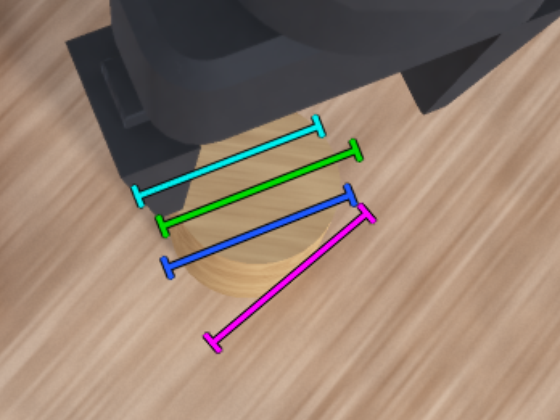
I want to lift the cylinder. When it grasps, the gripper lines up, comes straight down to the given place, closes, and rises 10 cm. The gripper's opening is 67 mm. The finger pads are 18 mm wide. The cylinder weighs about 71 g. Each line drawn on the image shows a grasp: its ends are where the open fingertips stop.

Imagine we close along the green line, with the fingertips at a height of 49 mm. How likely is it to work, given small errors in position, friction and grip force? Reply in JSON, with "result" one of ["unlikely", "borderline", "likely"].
{"result": "likely"}
